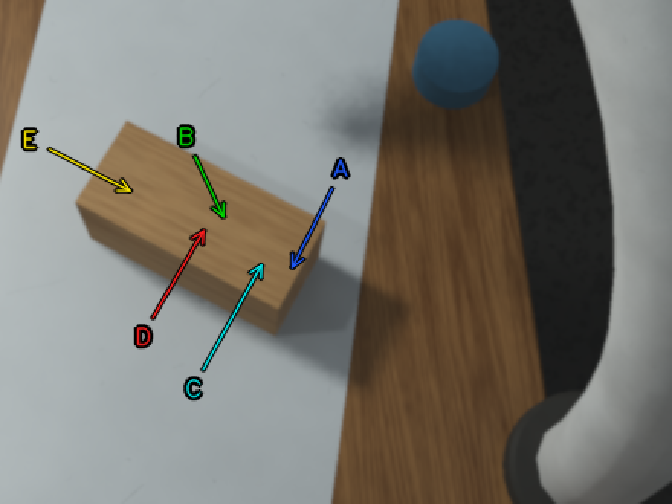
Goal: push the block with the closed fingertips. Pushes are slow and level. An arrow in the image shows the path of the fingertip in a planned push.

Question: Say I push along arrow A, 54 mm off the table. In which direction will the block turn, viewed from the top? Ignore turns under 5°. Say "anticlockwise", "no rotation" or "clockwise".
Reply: clockwise
